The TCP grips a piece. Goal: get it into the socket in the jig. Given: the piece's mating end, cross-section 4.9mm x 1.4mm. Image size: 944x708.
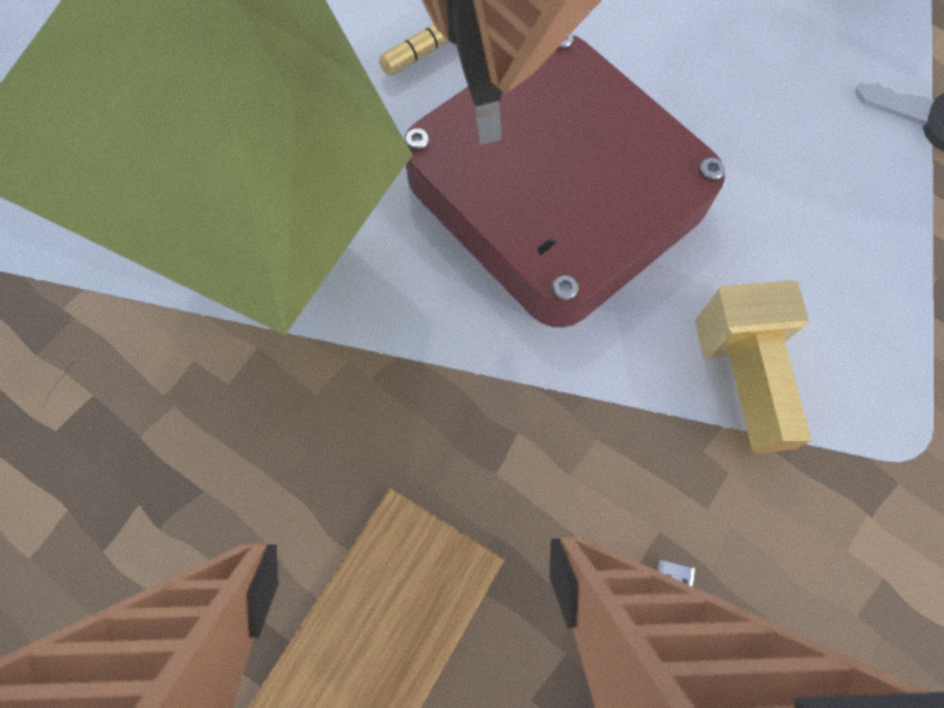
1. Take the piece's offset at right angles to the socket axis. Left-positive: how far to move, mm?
-15 mm
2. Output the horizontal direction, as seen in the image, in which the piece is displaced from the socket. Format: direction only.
left
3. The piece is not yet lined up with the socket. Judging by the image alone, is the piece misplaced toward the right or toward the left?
Toward the left
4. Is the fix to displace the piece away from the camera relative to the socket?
No
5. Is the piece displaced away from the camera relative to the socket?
Yes
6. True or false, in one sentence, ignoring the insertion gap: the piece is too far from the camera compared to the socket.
True, it is too far from the camera.
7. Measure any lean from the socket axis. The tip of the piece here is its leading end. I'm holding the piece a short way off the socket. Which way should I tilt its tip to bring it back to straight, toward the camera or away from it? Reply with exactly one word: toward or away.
away
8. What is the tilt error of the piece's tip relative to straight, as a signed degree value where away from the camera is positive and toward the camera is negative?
-5°
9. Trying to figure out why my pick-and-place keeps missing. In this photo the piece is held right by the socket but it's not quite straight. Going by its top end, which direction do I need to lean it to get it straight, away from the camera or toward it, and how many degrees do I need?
Toward the camera, 5°
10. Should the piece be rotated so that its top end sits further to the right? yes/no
yes
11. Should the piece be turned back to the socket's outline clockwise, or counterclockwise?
counterclockwise
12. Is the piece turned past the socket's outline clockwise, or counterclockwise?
clockwise
